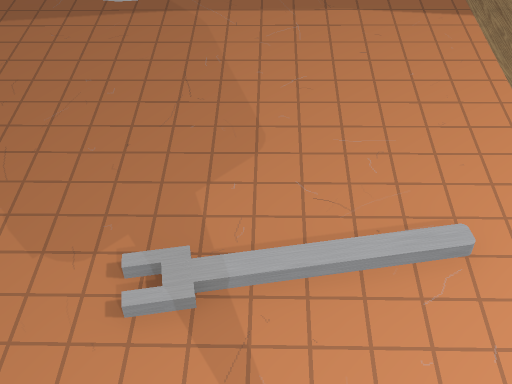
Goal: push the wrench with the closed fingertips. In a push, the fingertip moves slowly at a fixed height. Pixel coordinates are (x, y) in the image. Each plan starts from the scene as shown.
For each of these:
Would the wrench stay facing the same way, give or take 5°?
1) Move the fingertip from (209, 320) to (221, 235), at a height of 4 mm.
No.
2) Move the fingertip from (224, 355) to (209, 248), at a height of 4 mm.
No.
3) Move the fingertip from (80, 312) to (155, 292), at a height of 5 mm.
Yes.
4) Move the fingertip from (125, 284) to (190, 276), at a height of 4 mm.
Yes.
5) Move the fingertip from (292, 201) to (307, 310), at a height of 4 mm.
No.
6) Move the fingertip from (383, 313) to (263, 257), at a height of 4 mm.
Yes.
